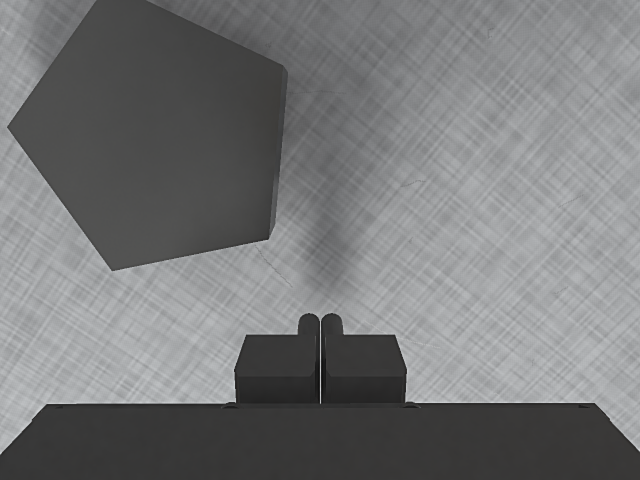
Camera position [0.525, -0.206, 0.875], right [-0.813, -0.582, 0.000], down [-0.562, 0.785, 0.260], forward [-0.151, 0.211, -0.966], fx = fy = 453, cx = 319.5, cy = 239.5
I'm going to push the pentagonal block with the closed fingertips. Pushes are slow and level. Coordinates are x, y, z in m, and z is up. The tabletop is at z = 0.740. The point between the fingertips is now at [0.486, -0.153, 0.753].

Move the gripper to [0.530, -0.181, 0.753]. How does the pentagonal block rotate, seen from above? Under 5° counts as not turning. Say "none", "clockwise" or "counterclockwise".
counterclockwise

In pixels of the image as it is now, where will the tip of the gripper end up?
[252, 183]

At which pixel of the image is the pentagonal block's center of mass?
[167, 141]

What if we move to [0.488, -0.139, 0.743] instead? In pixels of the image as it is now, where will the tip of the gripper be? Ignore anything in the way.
[291, 359]

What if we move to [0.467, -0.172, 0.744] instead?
[407, 319]

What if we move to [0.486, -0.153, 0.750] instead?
[320, 342]

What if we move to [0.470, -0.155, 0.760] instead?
[371, 382]

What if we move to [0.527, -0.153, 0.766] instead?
[193, 289]
